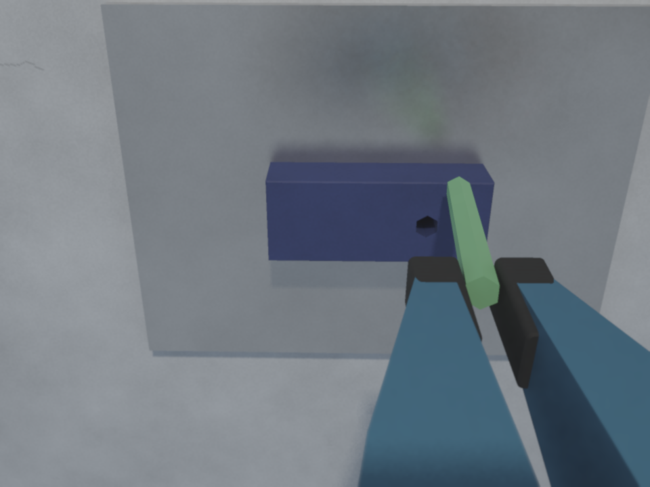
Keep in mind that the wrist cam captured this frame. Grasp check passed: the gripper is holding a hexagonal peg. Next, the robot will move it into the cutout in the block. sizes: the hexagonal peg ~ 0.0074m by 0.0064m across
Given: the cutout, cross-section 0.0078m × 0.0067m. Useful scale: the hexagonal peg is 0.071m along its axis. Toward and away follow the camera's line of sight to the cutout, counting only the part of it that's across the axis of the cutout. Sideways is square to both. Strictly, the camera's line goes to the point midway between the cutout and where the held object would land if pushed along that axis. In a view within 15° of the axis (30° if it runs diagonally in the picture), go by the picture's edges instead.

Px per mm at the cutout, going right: 3.2
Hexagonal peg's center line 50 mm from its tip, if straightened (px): (495, 269)
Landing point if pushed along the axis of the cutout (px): (453, 179)
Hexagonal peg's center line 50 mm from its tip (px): (472, 252)
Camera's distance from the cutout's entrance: 21.0 cm
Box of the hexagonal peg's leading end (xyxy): [446, 177, 469, 199]
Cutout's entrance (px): (426, 226)
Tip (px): (458, 188)

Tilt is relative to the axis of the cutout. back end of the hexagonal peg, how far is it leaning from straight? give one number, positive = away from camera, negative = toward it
-7°

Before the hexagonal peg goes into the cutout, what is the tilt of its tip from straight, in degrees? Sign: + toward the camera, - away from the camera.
-7°

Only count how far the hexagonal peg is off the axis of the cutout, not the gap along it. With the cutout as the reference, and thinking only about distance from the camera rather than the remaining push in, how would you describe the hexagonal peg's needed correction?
Further from the camera

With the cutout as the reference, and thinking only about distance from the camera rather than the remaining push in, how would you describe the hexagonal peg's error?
Closer to the camera than the target

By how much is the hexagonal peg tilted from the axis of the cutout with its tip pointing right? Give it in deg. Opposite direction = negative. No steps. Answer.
+4
